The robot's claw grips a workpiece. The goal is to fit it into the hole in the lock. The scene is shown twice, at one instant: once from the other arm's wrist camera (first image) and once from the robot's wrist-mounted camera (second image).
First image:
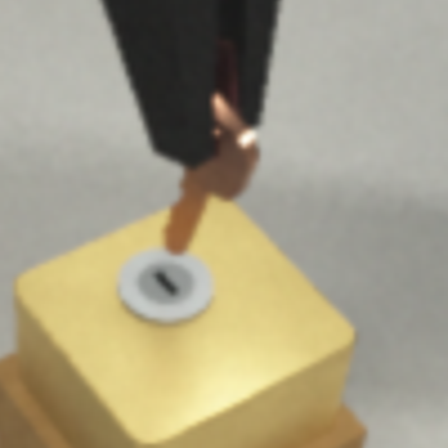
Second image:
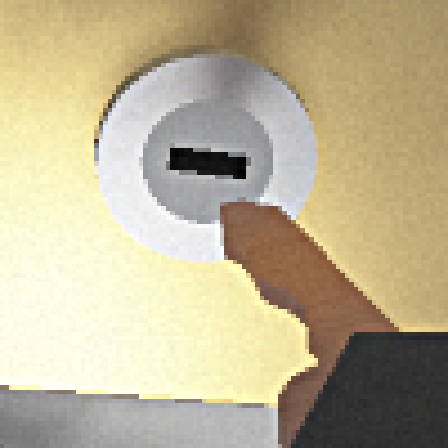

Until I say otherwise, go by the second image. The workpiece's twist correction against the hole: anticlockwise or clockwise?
The twist correction is clockwise.

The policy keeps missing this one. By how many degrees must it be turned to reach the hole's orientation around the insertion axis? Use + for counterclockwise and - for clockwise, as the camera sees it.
-13°

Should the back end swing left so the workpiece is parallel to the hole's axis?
yes

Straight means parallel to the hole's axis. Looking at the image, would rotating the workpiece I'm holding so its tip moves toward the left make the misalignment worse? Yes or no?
Yes

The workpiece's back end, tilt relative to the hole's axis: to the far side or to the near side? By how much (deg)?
far side, 6 degrees

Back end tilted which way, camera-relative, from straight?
Away from the camera.
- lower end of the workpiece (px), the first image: (170, 248)
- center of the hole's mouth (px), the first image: (165, 283)
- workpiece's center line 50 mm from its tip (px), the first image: (221, 117)
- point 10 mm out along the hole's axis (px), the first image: (168, 253)
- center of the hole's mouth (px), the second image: (208, 162)
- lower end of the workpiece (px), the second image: (231, 212)
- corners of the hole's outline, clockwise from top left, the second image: (171, 146), (249, 155), (245, 179), (167, 169)
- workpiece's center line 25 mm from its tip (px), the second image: (343, 335)
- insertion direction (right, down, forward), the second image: [-0.25, -0.52, 0.82]
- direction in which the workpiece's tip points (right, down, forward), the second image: [-0.48, -0.51, 0.71]
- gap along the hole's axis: 12.2 mm
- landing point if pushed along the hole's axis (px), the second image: (215, 163)
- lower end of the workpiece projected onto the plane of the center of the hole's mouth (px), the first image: (167, 285)
